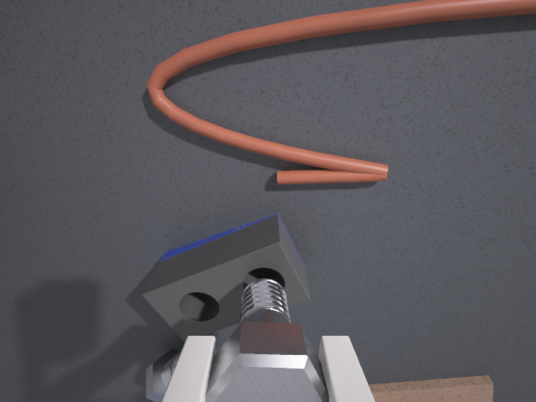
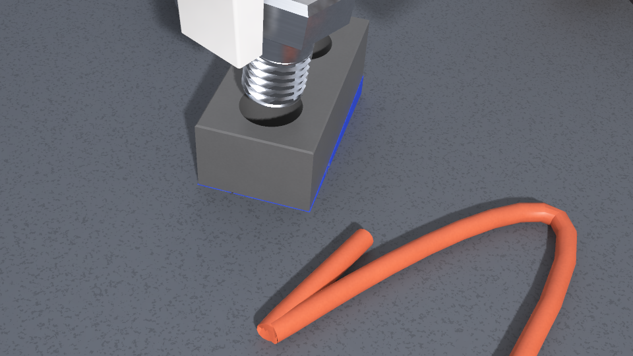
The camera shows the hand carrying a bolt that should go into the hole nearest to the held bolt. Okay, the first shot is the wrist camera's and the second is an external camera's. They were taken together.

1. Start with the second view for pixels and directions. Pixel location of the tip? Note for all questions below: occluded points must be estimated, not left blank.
(273, 85)
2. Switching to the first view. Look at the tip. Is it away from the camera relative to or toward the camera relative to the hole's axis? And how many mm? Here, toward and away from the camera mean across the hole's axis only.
0.8 mm toward
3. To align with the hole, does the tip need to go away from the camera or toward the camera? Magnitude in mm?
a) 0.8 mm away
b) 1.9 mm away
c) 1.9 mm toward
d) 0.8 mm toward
a
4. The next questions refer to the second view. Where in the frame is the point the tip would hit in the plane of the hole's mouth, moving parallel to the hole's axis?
(272, 106)
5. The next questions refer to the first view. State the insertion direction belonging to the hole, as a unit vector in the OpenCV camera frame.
[0.00, -0.43, 0.90]
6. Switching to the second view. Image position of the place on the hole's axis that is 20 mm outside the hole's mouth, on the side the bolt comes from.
(272, 54)
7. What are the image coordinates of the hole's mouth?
(271, 105)
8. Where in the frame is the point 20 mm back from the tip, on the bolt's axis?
(281, 39)
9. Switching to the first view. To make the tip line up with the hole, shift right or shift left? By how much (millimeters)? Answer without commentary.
0.2 mm left
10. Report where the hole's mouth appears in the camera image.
(263, 284)
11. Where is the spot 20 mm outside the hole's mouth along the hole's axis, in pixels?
(263, 319)
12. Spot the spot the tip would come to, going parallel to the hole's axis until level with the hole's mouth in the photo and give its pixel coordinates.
(264, 283)
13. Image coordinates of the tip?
(263, 296)
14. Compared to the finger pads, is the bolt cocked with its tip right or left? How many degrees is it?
2 degrees left
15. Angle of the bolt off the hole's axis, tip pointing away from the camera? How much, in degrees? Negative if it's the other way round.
10
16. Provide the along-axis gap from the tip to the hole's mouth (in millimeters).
8.5
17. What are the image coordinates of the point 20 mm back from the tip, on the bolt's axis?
(265, 330)
